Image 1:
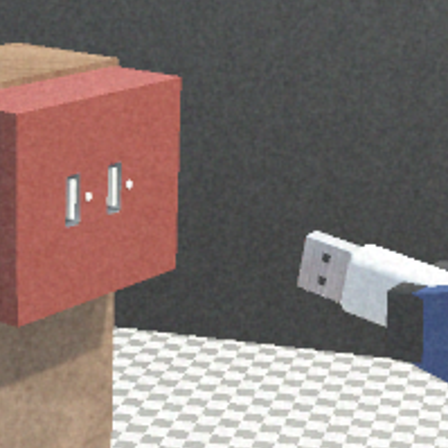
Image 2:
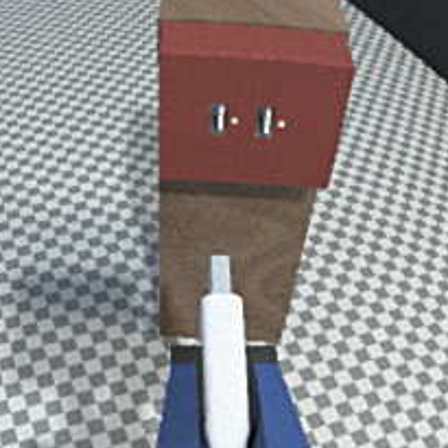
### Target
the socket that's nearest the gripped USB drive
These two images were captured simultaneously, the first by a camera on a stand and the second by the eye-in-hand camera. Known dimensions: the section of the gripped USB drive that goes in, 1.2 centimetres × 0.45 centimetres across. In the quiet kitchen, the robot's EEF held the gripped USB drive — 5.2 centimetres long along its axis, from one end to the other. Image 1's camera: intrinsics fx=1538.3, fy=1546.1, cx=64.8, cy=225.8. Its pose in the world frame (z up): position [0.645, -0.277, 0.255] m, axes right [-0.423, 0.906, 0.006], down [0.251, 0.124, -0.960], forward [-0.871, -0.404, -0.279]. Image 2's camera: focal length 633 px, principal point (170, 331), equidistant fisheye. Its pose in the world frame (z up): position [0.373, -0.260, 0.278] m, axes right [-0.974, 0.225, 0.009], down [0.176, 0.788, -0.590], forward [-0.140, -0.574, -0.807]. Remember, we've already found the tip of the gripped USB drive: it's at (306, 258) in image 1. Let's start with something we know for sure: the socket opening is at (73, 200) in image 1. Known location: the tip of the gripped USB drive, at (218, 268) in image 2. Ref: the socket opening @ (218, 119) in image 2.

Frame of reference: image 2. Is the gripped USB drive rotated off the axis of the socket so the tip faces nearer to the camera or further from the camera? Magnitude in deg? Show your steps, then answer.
If it were straight, the gripped USB drive would be seen about 48° from end-on
It's seen about 56° from end-on
Its back end leans 56 - 48 = 8° further from the camera, so its tip points nearer to the camera
Answer: nearer, 8 degrees
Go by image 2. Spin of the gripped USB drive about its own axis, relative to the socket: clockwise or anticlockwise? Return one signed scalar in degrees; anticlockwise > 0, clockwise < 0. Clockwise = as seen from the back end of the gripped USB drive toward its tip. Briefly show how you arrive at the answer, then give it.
Across its tip, its midline runs from (209, 267) to (227, 268)
Matched to the socket, that would run from (209, 267) to (227, 268)
So it's rolled about 0°
Answer: 0
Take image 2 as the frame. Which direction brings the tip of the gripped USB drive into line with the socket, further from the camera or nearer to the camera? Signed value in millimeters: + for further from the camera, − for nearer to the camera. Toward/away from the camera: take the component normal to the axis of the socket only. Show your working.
Image 2: tip at (218, 268), socket at (218, 119)
Image 1: tip at (306, 258), socket at (73, 200)
Let g be the gap along the axis, d the offset away from image 2's camera, and s the offset to the right in image 2
s ≈ 0.4 mm
In image 2 it looks 38.2 mm out along the axis: 0.57 g + 0.82 d = 38.2
In image 1 it looks 0.5 mm across the axis (down is positive): 0.92 d - 0.39 s = 0.5
Solving: g = 66.0 mm, d = 0.7 mm
Answer: -0.7
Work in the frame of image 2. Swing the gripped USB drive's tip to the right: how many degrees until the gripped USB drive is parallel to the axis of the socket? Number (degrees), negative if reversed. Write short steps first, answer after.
Tip at (218, 268)
30 mm back along its center line: (223, 373)
If it were straight, that would be at (217, 364)
The difference has a component of 6.4 px to the right
At about 4.27 px/mm, that's 6.4 / 4.27 = 1.5 mm
Its back end leans asin(1.5 / 30) = 3° that way, so its tip points to the left
Answer: 3
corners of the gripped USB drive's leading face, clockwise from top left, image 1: (305, 234), (316, 230), (306, 281), (296, 286)
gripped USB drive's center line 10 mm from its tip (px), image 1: (346, 273)
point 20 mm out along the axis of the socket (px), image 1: (137, 215)
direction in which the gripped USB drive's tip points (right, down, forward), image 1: [-0.78, -0.31, 0.54]
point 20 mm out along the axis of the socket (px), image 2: (218, 155)
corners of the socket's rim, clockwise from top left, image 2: (211, 103), (227, 104), (224, 135), (209, 134)
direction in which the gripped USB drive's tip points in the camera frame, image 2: [0.00, -0.88, 0.47]
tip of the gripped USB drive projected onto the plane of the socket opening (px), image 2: (219, 121)
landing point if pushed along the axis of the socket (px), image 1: (74, 202)
